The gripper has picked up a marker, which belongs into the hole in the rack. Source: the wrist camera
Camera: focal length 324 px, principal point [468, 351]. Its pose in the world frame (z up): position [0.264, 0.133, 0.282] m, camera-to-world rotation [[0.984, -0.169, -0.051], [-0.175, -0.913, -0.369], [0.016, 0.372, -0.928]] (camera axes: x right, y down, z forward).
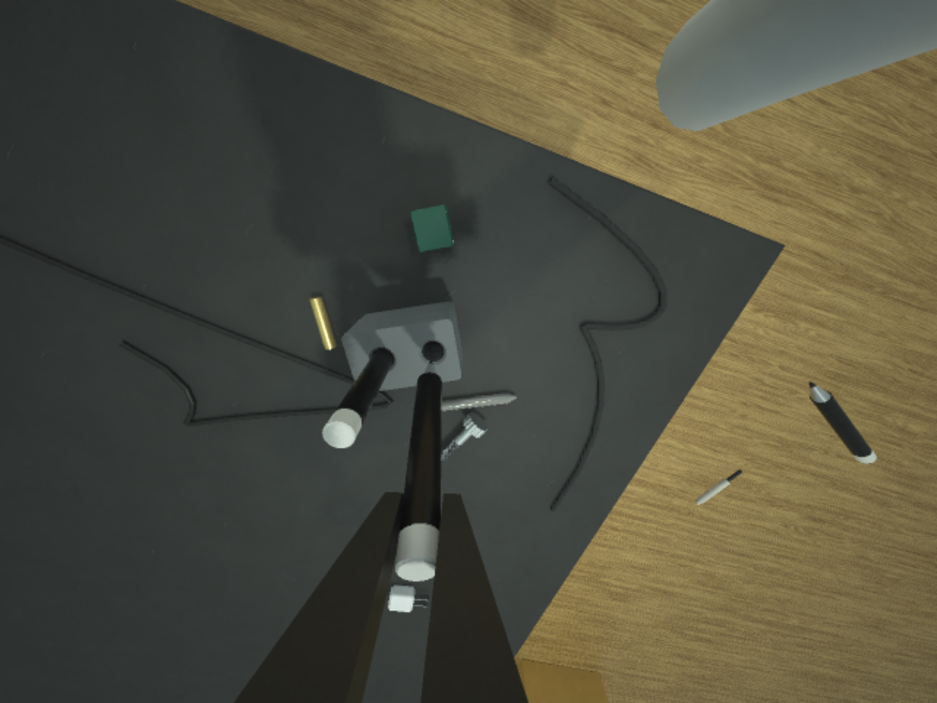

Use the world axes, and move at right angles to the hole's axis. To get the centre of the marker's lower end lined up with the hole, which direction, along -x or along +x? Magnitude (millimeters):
0.0 mm

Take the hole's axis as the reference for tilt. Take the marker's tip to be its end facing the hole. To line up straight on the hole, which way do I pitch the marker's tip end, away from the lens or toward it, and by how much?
Away from the lens, 9°

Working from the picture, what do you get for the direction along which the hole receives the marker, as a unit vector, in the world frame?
[0.00, 0.00, -1.00]

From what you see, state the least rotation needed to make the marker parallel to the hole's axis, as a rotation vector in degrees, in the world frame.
[-10, -1, 0]

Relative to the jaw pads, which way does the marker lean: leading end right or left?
Left

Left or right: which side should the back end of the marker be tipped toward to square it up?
Left

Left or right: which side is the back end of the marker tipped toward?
Right

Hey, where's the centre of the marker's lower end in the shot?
[430, 361]

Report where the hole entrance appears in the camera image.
[432, 352]

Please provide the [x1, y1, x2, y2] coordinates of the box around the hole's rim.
[421, 341, 444, 362]

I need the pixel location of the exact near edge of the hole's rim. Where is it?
[435, 342]

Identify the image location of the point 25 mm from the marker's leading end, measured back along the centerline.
[429, 383]

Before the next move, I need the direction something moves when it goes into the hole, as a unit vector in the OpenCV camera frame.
[-0.02, -0.37, 0.93]

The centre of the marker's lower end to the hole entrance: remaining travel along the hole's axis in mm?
Can't tell exactly from this far: roughly 0 to 23 mm. A closer look would settle it.

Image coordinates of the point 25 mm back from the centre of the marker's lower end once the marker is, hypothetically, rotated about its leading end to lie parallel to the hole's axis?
[427, 377]

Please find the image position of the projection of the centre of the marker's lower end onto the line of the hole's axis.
[430, 361]

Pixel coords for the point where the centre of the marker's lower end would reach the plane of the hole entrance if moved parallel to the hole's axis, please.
[432, 352]
